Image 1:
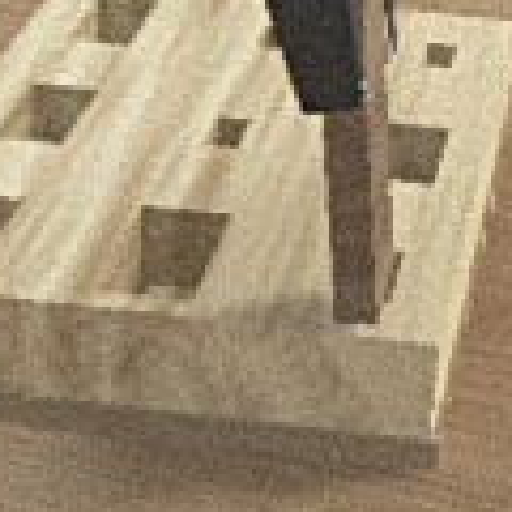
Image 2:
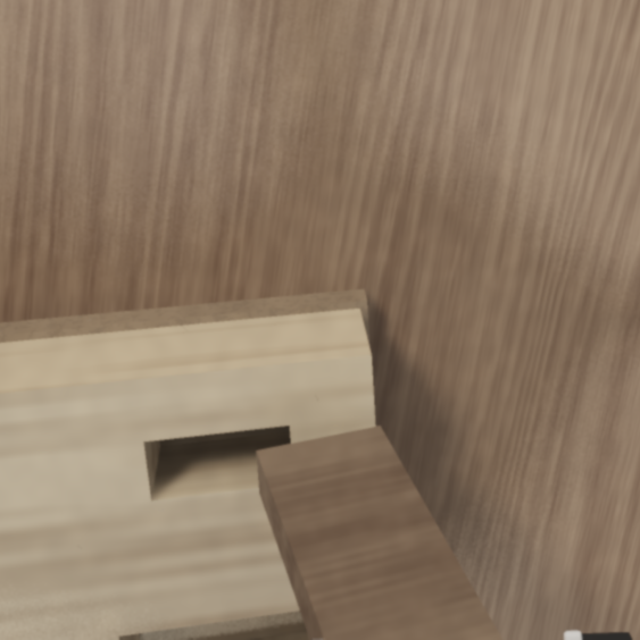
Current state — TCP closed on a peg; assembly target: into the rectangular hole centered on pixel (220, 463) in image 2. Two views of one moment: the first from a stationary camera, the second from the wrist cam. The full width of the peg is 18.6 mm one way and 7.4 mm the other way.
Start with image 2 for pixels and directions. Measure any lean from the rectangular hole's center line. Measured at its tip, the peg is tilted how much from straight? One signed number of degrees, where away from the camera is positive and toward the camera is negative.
-4°
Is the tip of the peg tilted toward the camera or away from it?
toward
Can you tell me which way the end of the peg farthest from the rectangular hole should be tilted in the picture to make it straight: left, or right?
Left
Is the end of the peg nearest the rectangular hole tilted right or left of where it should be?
left
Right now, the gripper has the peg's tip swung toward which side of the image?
Left
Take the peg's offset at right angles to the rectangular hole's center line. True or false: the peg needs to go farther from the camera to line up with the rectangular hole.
True
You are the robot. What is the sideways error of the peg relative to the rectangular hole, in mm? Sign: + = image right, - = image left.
+15 mm
